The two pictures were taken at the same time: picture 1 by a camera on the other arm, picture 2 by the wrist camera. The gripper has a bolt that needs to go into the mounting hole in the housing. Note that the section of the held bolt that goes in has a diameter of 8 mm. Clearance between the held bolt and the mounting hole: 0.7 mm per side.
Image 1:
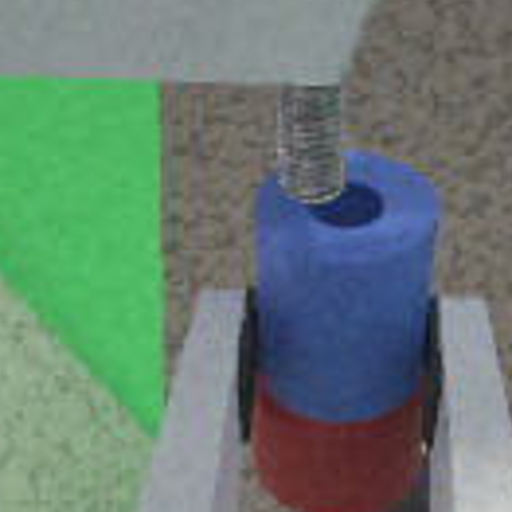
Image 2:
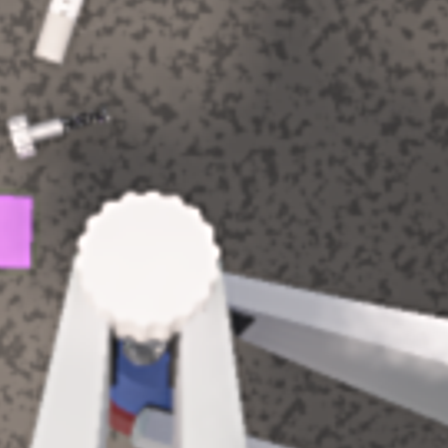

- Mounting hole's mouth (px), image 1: [346, 204]
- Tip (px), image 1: [312, 187]
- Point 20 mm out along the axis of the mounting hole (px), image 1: [351, 54]
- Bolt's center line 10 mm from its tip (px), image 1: [312, 113]
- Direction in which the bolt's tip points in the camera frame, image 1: [0.01, 0.73, 0.68]
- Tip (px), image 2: [144, 345]
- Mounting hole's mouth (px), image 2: [161, 328]
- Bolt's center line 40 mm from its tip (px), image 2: [147, 270]
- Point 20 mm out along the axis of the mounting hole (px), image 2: [171, 295]
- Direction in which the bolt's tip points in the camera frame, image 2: [0.00, 0.26, 0.97]
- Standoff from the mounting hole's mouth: 0.1 cm
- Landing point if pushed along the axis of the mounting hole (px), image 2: [143, 346]
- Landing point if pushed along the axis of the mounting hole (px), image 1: [312, 192]
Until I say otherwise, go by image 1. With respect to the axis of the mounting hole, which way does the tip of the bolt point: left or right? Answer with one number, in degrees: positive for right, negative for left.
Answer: 1
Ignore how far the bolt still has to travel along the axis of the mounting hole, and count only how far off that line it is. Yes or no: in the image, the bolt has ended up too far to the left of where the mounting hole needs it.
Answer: Yes
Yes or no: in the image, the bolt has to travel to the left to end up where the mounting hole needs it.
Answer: No
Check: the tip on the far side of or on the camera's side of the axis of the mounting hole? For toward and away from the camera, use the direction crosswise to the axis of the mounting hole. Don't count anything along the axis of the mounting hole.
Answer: Far side
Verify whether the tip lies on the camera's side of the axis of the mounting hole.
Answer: No
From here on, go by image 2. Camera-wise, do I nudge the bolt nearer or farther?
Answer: farther
